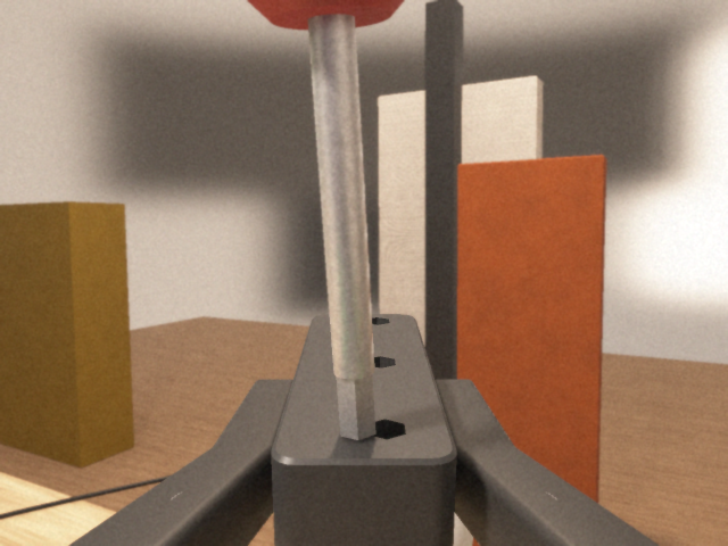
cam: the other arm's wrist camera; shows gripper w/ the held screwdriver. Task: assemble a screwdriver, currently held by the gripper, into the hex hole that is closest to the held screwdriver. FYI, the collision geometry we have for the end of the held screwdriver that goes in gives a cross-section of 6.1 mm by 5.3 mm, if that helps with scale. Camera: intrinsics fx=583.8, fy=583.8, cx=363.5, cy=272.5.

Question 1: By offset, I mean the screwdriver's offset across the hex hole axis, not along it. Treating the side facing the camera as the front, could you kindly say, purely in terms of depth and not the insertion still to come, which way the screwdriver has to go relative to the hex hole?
Toward the back
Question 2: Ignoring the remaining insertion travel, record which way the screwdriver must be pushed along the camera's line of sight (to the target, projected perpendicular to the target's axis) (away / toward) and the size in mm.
Away, 1.8 mm
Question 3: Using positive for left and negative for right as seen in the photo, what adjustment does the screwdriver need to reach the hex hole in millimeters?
-4.2 mm
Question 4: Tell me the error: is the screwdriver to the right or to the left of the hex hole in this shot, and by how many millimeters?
To the left, 4.2 millimeters
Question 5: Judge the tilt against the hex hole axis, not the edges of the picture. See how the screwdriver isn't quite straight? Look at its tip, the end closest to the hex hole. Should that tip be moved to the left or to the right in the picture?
Left
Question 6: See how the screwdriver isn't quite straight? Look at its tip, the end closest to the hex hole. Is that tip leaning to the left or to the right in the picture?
Right
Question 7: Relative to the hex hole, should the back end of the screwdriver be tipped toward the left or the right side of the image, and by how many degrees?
Toward the right side, 3 degrees
